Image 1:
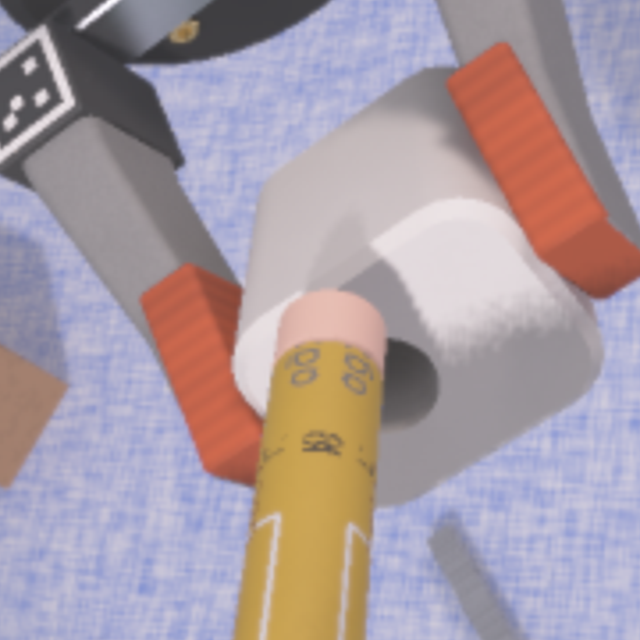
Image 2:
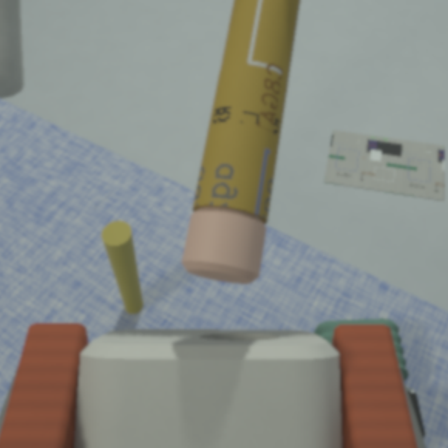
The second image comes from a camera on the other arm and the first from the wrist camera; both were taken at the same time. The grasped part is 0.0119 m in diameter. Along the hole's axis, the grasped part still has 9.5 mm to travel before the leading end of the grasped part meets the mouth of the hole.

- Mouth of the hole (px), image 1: (383, 386)
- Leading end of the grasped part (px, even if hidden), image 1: (332, 325)
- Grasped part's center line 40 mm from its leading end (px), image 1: (301, 613)
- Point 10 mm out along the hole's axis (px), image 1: (384, 432)
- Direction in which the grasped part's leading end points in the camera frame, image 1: [0.07, -0.65, 0.76]
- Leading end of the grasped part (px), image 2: (219, 276)
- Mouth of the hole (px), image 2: (239, 336)
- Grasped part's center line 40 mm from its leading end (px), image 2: (260, 41)
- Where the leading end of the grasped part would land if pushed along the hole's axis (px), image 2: (218, 345)
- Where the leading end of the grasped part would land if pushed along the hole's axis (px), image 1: (334, 285)
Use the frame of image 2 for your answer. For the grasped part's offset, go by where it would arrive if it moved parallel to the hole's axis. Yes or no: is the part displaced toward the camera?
Yes
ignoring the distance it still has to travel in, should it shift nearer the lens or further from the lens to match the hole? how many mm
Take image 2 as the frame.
further from the lens, 14 mm
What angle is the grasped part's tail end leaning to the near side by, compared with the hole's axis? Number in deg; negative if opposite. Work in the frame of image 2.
-8
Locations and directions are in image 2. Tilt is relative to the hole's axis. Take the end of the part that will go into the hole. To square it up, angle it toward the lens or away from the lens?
Away from the lens
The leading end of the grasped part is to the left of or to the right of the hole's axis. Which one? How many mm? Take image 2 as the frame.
Left, 3 mm
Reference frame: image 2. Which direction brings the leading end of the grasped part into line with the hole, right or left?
Right
